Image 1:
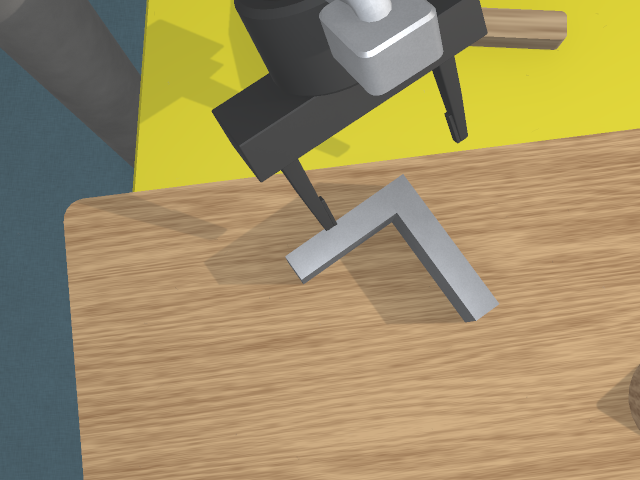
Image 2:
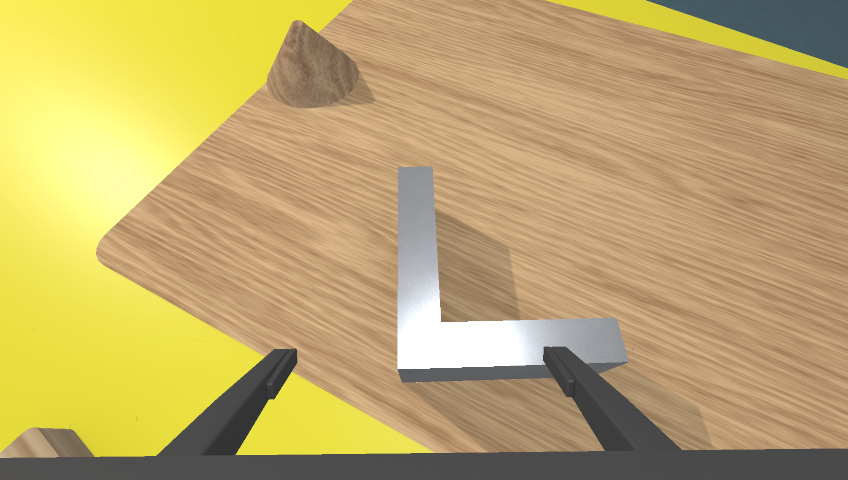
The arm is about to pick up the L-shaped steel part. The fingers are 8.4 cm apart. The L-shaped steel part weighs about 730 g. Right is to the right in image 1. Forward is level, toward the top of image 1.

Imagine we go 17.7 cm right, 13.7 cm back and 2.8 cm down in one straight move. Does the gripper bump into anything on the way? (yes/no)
no
